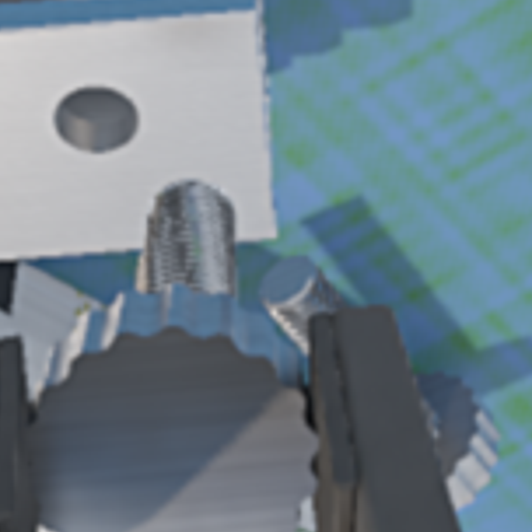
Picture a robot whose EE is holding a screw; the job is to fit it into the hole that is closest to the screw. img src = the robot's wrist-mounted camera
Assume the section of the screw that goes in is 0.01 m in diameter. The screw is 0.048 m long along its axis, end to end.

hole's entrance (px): (96, 119)
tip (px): (192, 218)
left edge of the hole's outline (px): (52, 118)
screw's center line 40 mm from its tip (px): (175, 411)
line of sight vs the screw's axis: 24°
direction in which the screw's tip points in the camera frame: [-0.03, -0.23, 0.97]
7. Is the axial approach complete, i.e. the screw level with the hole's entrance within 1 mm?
no
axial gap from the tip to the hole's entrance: 20.0 mm
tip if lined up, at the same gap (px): (85, 235)
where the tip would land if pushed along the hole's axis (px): (193, 104)
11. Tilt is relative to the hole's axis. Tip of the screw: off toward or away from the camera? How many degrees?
Away, 18°
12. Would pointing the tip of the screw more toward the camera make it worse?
No
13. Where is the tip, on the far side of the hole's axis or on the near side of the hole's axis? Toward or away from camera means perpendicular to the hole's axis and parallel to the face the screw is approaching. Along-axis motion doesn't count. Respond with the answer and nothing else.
near side
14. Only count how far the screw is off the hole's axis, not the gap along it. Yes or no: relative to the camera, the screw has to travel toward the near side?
No
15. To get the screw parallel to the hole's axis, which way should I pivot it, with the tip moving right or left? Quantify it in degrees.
left, 3°
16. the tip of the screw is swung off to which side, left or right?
right
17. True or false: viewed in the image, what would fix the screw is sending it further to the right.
False
